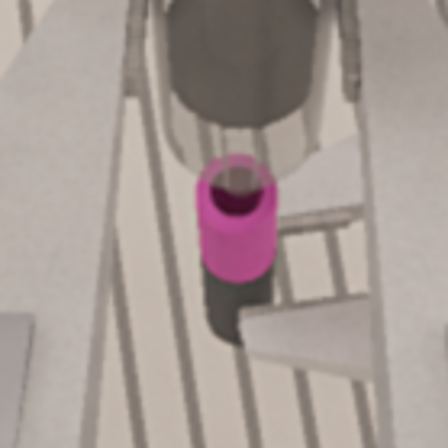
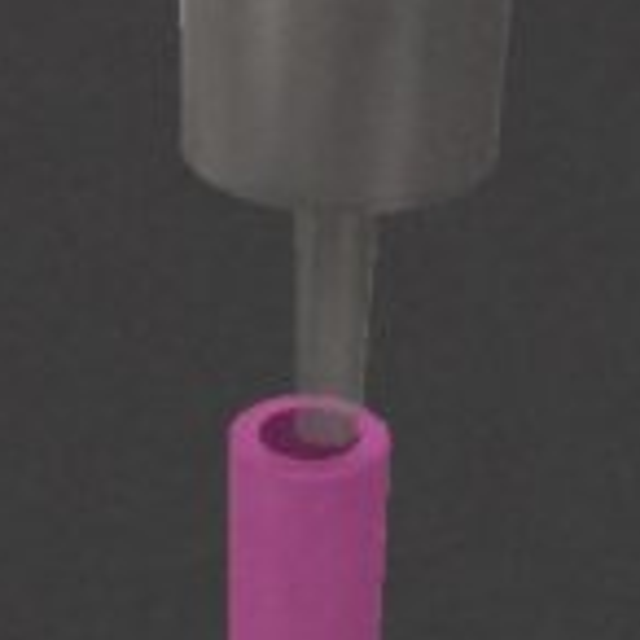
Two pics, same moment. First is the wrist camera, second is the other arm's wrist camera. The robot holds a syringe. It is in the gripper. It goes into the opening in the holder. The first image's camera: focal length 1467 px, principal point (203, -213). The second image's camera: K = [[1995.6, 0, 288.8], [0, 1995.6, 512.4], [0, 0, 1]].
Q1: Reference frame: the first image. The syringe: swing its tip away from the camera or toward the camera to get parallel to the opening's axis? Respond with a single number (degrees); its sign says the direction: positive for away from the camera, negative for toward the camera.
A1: +1

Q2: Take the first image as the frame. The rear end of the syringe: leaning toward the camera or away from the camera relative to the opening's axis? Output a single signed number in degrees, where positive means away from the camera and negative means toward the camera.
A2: +1

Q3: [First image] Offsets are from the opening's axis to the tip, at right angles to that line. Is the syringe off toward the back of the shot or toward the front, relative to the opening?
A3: Toward the back

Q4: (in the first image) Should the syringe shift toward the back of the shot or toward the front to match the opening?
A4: Toward the front
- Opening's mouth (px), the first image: (236, 191)
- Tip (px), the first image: (240, 179)
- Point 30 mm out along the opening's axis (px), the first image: (234, 100)
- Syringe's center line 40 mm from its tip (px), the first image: (242, 47)
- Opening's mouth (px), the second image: (309, 433)
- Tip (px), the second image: (327, 428)
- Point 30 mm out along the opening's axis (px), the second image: (319, 43)
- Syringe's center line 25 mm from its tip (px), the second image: (340, 109)
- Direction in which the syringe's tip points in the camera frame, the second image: [-0.02, 0.83, 0.56]
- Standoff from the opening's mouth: 1 mm
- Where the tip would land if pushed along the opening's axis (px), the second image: (326, 439)
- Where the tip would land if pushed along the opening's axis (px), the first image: (240, 182)

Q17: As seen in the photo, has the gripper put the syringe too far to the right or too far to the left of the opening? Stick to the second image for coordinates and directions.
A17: It has put it too far to the right.

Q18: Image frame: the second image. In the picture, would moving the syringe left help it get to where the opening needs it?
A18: Yes
